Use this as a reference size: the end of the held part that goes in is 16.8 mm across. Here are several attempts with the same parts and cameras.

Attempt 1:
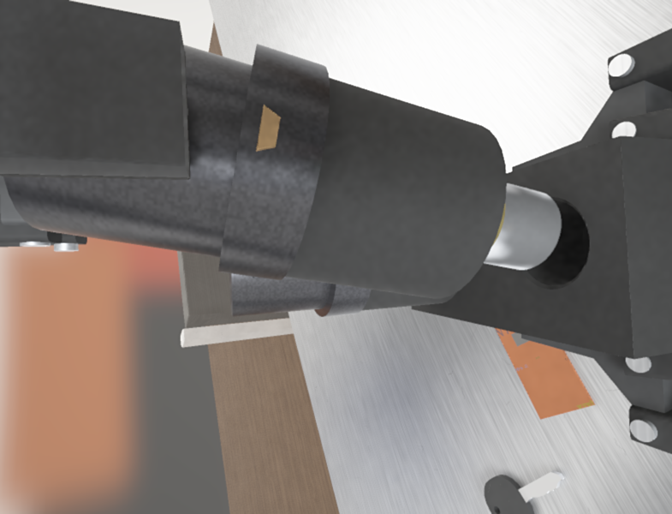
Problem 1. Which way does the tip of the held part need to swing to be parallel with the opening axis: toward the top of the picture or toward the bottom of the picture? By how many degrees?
Up, 12 deg
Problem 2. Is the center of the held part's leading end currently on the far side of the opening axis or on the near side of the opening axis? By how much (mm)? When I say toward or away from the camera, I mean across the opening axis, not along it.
Far side, 0.4 mm
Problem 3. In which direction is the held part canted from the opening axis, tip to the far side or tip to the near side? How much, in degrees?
Near side, 1 deg
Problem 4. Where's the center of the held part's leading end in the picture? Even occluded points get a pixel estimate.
[528, 231]

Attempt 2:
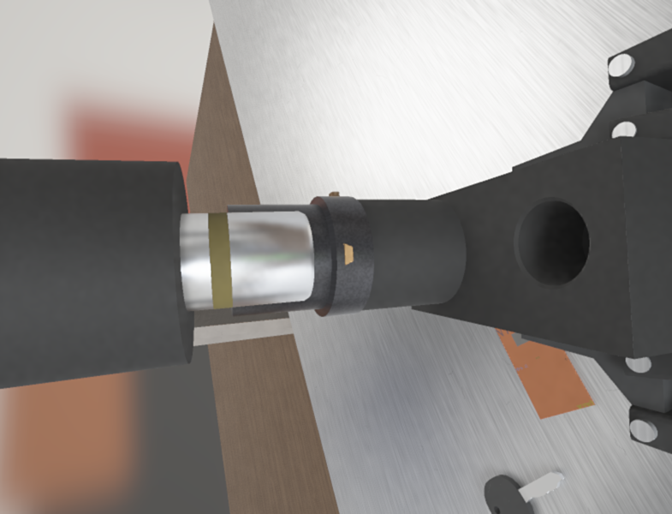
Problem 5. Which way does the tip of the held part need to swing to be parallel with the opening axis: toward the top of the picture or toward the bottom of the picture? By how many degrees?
Down, 1 deg
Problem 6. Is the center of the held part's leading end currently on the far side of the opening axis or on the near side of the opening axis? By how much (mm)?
Far side, 6.3 mm
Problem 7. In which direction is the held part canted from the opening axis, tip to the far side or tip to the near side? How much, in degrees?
0 deg
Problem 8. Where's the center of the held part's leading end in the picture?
[304, 255]

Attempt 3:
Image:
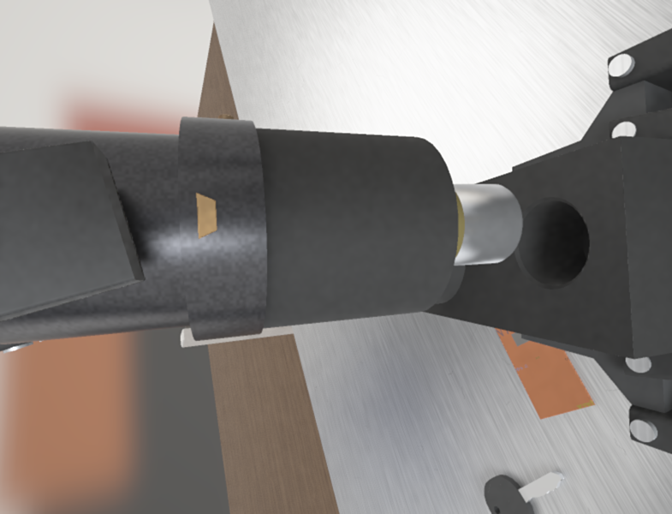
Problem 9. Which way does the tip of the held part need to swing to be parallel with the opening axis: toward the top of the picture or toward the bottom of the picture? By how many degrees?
0 deg
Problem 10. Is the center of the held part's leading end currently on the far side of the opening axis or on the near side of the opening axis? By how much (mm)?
Far side, 3.6 mm
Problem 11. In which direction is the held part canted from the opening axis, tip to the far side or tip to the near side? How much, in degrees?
0 deg
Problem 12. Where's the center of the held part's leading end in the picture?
[494, 223]

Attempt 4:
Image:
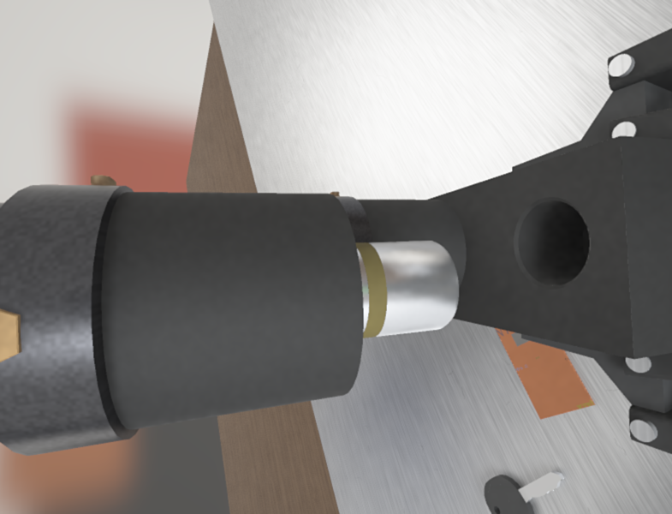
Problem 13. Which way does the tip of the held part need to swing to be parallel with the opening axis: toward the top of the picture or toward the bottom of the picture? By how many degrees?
0 deg
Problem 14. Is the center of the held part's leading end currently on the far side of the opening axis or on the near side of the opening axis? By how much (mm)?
Near side, 0.3 mm
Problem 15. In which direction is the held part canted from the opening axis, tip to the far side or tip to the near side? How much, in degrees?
0 deg
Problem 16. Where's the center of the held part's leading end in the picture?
[433, 284]
